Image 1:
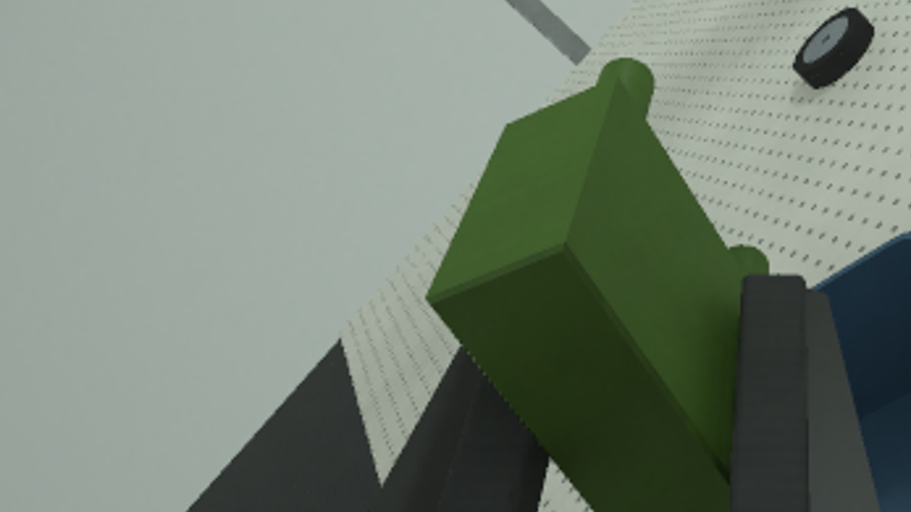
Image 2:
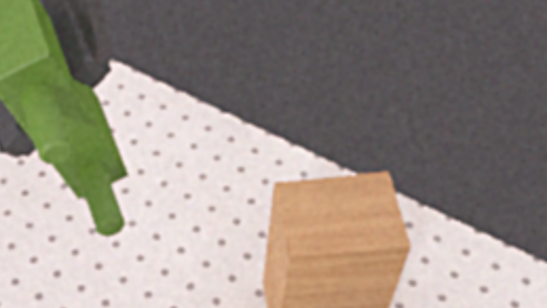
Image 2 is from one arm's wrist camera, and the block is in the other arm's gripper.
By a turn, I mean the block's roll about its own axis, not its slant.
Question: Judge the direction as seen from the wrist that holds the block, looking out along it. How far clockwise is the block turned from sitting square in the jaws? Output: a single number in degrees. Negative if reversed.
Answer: -26.3
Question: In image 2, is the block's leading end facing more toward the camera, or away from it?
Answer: Toward
